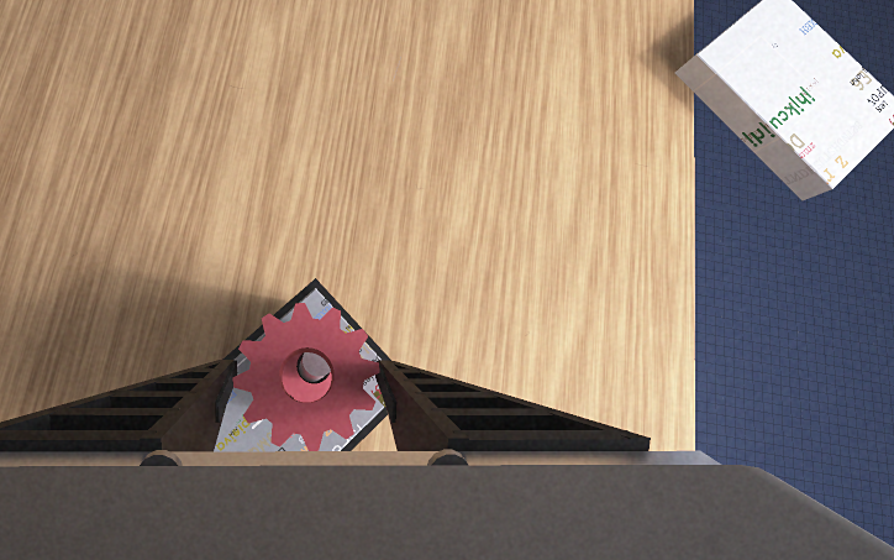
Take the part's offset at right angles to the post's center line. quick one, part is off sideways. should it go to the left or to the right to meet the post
to the right
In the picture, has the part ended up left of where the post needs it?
Yes
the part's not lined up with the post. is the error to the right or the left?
to the left
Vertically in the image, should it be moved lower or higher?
Higher
